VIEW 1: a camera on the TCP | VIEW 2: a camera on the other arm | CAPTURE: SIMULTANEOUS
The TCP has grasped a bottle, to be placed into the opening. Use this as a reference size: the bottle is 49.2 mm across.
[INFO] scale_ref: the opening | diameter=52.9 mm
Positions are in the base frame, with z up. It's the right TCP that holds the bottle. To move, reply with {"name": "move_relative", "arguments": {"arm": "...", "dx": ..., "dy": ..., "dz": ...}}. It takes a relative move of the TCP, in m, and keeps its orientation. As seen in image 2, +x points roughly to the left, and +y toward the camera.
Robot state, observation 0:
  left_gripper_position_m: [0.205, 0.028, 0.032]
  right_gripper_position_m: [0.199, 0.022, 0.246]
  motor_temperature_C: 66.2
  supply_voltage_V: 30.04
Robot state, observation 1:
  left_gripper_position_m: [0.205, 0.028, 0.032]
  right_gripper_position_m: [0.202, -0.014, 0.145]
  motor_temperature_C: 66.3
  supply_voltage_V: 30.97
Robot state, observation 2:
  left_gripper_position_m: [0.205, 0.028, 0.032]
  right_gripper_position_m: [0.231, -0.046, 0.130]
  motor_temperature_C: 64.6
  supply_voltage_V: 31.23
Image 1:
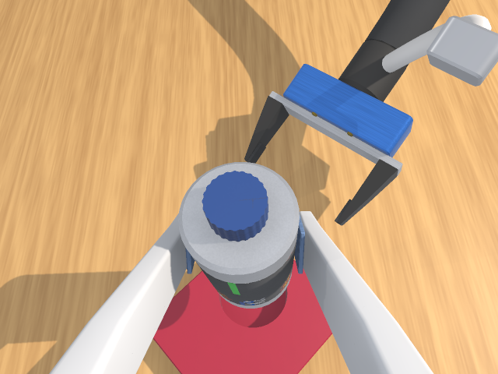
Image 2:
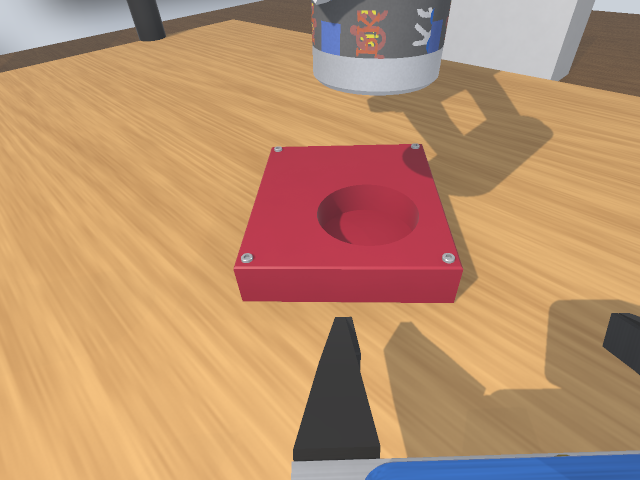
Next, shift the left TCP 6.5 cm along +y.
{"name": "move_relative", "arguments": {"arm": "left", "dx": 0.000, "dy": 0.065, "dz": 0.000}}
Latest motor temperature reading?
64.6 C
